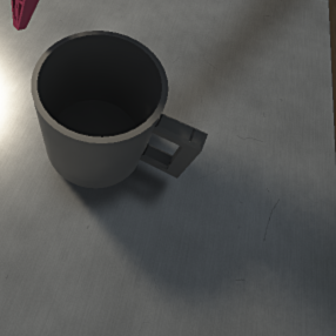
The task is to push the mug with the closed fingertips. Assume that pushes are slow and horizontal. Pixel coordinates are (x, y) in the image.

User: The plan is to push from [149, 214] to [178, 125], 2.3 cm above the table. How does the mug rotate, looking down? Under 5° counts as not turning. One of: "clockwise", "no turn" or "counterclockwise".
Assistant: counterclockwise
